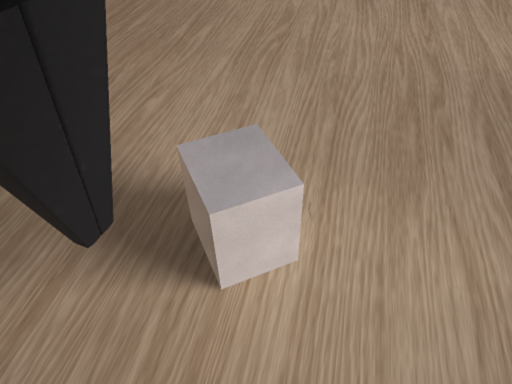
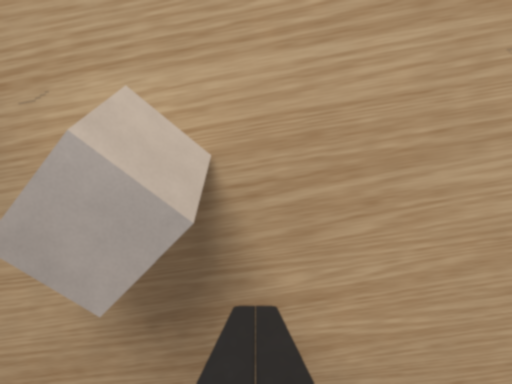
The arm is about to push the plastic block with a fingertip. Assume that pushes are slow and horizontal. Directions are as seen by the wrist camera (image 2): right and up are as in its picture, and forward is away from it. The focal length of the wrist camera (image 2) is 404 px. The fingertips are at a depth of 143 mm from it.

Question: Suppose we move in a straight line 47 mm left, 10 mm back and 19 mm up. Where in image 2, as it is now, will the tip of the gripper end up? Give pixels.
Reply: [113, 263]

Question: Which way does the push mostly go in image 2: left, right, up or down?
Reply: left

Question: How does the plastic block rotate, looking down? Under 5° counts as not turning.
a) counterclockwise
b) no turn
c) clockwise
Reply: c
